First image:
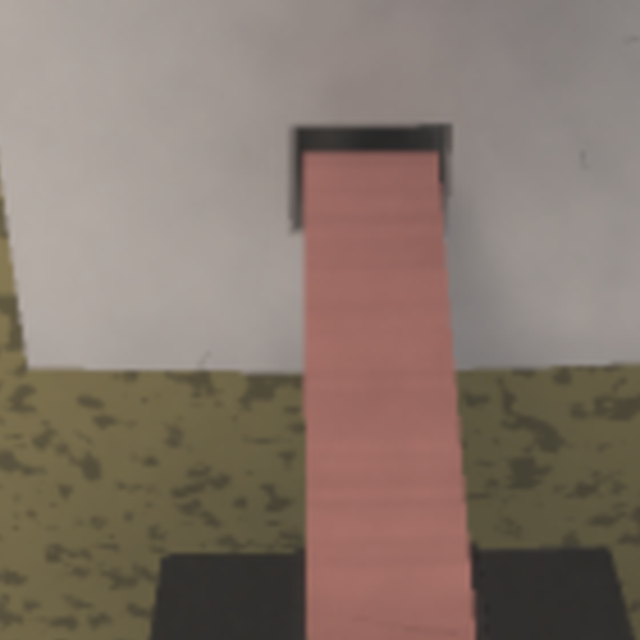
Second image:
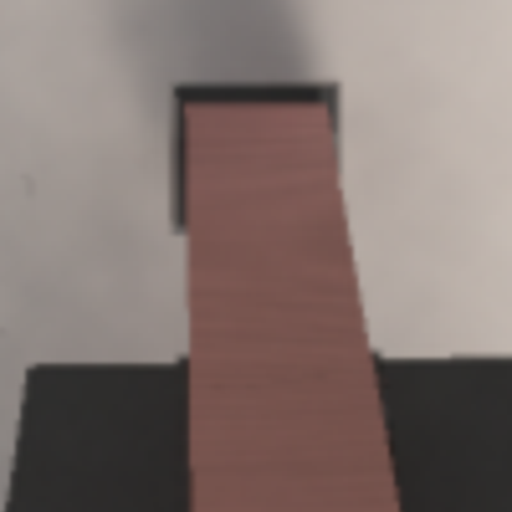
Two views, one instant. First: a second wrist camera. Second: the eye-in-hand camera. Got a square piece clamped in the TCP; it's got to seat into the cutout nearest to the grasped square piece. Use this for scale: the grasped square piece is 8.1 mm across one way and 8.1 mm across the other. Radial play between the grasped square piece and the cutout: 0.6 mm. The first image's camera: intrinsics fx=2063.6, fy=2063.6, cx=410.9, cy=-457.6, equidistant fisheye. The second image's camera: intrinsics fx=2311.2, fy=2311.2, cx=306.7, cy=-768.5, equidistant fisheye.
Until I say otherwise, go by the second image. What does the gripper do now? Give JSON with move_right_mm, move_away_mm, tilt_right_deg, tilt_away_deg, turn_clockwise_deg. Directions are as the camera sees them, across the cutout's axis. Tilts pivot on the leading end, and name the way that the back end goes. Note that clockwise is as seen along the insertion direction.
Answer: {"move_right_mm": 0.0, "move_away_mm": 0.0, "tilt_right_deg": 0, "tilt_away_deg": 0, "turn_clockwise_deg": 0}
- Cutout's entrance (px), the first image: [369, 183]
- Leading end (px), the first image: [369, 199]
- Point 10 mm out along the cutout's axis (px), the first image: [374, 301]
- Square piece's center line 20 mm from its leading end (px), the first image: [380, 453]
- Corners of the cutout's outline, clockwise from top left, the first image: [294, 130], [446, 128], [440, 232], [295, 234]
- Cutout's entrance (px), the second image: [255, 159]
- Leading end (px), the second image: [256, 168]
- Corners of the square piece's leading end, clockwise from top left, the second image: [185, 105], [326, 104], [326, 229], [187, 231]
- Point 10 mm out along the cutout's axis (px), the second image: [261, 228]
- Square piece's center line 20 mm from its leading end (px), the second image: [270, 320]
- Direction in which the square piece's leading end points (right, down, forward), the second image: [-0.05, 0.01, 1.00]
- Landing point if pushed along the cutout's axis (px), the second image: [255, 159]
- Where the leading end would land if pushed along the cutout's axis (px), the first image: [369, 183]
